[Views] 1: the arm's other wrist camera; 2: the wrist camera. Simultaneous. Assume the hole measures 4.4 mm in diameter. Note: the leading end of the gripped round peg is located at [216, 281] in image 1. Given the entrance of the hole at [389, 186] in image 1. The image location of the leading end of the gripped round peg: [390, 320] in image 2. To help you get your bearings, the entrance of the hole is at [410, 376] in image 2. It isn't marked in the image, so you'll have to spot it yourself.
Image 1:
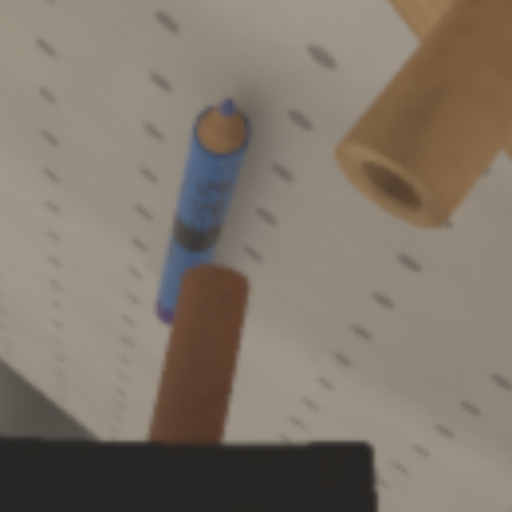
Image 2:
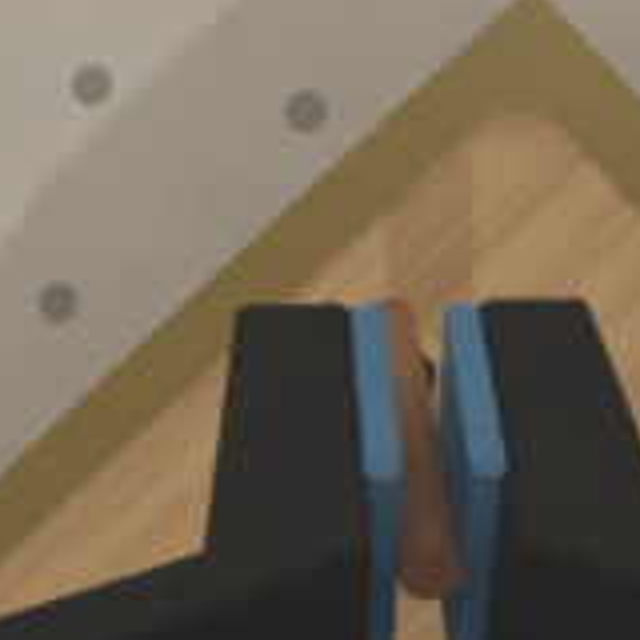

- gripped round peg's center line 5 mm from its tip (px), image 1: [202, 353]
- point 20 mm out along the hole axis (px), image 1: [174, 438]
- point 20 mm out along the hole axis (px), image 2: [379, 378]
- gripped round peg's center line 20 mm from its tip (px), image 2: [412, 459]
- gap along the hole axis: 10.8 mm
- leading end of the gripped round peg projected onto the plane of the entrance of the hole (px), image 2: [406, 323]
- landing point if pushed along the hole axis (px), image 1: [328, 151]
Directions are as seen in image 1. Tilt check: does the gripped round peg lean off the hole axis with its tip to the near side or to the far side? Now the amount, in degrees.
19° to the far side
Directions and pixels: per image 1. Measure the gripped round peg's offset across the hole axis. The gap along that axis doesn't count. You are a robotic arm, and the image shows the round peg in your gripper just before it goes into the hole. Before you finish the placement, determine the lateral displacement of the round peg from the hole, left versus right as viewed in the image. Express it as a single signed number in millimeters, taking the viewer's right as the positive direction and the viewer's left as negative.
-4.3 mm
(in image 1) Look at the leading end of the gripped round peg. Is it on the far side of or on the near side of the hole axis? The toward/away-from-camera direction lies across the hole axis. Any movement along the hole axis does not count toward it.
far side
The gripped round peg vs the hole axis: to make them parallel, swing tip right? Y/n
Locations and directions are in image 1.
yes
